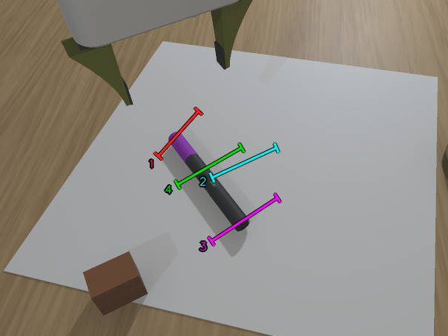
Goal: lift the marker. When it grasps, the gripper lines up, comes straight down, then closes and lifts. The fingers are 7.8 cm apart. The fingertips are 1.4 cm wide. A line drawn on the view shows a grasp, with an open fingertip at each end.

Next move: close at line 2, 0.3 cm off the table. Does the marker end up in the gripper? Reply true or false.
false
